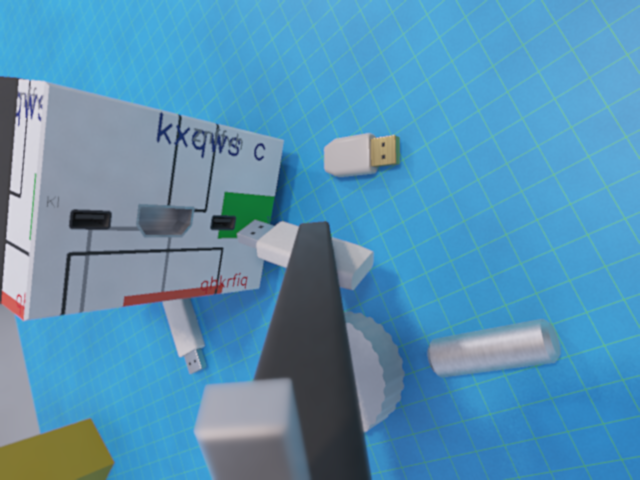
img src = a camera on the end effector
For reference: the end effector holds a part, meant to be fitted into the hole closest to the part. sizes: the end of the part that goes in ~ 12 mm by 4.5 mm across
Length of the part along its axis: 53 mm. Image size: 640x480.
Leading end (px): [246, 230]
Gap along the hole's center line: 17 mm
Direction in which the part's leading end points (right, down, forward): [-0.85, -0.28, 0.44]
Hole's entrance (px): [223, 222]
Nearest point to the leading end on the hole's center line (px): [250, 231]
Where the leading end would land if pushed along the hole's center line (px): [219, 222]
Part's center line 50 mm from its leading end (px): [354, 267]
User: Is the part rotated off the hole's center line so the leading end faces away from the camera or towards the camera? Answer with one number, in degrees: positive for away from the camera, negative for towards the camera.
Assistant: -9
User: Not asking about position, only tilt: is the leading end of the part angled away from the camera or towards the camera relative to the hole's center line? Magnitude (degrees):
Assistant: Towards, 9 deg
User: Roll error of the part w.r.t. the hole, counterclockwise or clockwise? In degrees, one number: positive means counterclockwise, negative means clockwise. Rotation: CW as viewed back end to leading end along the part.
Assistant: 28
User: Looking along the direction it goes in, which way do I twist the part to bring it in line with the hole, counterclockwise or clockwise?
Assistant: Twist it 28° clockwise.
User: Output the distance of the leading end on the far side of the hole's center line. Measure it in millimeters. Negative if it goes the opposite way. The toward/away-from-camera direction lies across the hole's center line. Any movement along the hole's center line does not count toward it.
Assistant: -2
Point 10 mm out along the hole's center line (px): [239, 227]
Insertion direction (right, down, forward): [-0.78, -0.24, 0.57]
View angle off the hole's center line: 43 deg
